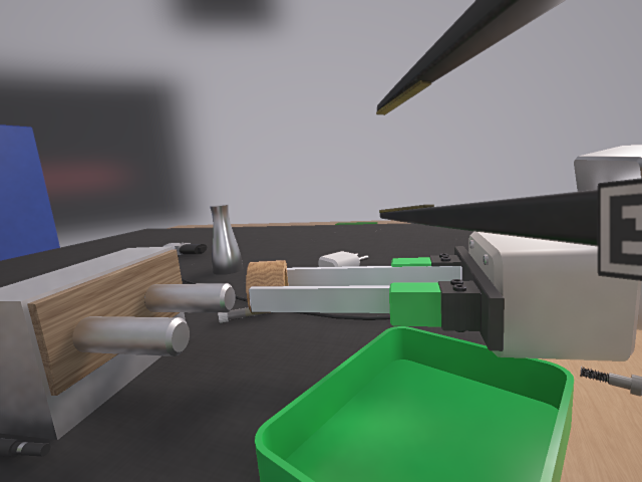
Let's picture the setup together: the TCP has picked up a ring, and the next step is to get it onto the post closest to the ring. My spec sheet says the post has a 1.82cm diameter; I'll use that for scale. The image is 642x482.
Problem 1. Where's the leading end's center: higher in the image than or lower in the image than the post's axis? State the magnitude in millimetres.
Higher, 6.4 mm

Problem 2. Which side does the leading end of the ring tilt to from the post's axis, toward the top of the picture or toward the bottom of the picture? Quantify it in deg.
Down, 3 degrees

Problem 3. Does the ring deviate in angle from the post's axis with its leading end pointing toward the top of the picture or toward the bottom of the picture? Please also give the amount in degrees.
Down, 3 degrees

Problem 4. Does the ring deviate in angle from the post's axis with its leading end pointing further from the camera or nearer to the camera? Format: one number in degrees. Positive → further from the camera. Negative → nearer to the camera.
-14

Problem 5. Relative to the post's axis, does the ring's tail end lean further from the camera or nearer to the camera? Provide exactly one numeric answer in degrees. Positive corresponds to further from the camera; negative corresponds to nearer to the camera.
14

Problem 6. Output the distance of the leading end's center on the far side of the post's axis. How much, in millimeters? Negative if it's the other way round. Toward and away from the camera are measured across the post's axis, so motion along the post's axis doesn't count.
-1.6

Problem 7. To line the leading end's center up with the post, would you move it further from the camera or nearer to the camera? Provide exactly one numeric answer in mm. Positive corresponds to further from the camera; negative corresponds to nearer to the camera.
1.6

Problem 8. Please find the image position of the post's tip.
(229, 298)

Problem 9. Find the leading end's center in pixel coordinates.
(251, 287)

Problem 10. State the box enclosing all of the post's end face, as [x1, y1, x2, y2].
[224, 286, 235, 309]

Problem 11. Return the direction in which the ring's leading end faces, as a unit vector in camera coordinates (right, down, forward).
[-1.00, 0.06, -0.02]

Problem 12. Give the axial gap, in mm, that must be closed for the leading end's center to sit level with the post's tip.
15.0 mm

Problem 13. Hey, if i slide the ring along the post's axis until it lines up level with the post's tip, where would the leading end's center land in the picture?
(229, 287)

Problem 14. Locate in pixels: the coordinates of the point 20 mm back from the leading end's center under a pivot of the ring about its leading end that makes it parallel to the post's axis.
(282, 287)
